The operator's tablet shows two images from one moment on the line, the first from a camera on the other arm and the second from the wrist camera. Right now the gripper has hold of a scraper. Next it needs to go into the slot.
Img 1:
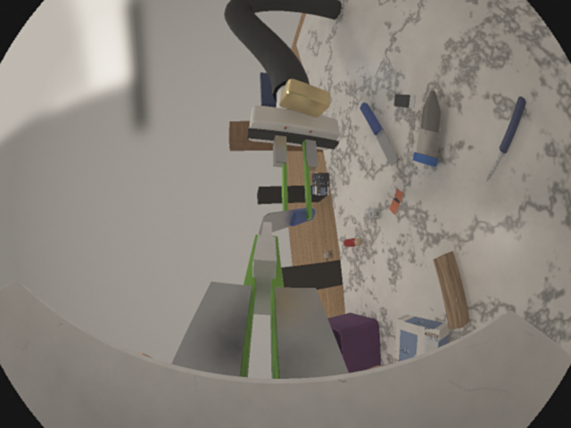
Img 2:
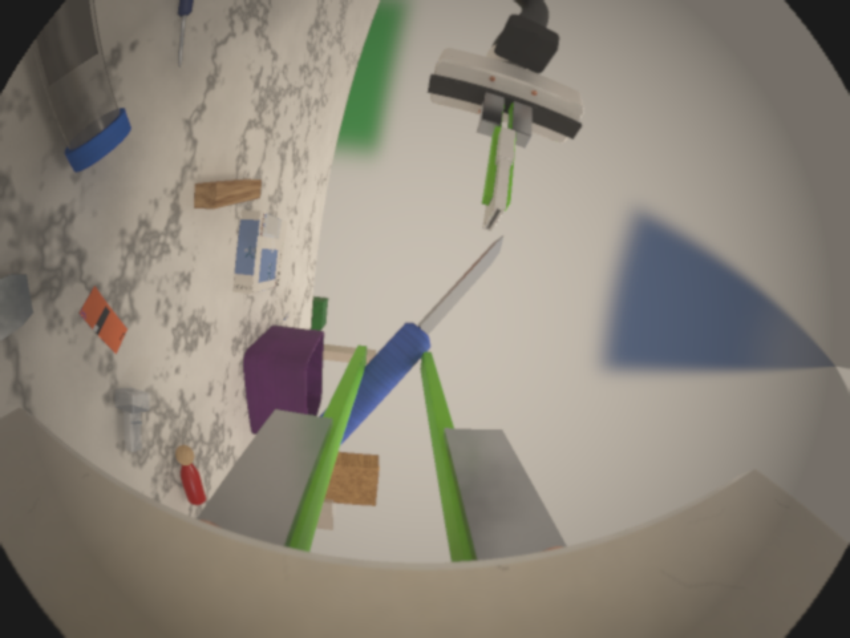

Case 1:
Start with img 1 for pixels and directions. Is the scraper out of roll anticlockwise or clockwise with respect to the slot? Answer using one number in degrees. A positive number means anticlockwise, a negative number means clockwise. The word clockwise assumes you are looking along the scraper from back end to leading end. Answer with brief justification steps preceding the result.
Across its leading end, its midline runs from [258, 234] to [263, 216]
Matched to the slot, that would run from [260, 234] to [261, 216]
So it's rolled about 13° anticlockwise
Final answer: +13
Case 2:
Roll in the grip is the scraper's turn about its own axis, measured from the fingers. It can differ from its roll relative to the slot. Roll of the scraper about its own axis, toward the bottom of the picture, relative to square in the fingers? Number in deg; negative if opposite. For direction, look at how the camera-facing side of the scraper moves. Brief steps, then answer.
Across its leading end, its midline runs from [258, 234] to [263, 216]
Square in the fingers, that would run from [260, 234] to [261, 216]
So it's rolled about 15° toward the bottom of the picture
Final answer: +15
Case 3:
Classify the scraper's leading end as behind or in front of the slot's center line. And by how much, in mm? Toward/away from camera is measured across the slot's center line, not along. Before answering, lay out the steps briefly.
Img 1: leading end at [261, 225], slot at [266, 238]
Img 2: leading end at [501, 244], slot at [493, 219]
Let g be the gap along the axis, d the offset away from img 1's camera, and s the offset to the right in img 1
s ≈ -5.3 mm
In img 1 it looks 9.8 mm out along the axis: 0.31 g - 0.95 d - 0.05 s = 9.8
In img 2 it looks 12.0 mm out along the axis: 0.81 g + 0.58 d - 0.1 s = 12.0
Solving: g = 17.3 mm, d = -4.4 mm
Final answer: 4.4 mm in front
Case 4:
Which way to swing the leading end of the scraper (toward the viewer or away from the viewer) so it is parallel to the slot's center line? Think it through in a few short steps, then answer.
Leading end at [261, 225]
50 mm back along its center line: [286, 219]
If it were straight, that would be at [263, 213]
The difference has a component of 1.5 px away from the viewer
At about 0.94 px/mm, that's 1.5 / 0.94 = 1.6 mm
Its back end leans asin(1.6 / 50) = 2° that way, so its leading end points toward the viewer
Final answer: away
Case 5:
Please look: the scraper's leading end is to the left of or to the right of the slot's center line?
left
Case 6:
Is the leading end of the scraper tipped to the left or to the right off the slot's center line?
left
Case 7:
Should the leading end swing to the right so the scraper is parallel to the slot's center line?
yes
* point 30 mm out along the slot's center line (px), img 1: [267, 227]
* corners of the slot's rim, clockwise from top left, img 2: [497, 208], [501, 210], [489, 229], [485, 228]
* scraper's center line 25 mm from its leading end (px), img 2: [472, 276]
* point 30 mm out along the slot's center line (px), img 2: [486, 266]
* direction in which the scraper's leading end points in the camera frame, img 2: [0.66, -0.72, 0.19]
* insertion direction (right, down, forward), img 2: [0.22, -0.94, 0.26]
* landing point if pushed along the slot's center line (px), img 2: [504, 217]
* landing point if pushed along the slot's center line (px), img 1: [259, 231]
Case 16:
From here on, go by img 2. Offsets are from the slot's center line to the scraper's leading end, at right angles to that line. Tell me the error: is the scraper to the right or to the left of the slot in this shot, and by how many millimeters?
To the right, 6.1 millimeters
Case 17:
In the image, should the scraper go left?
Yes
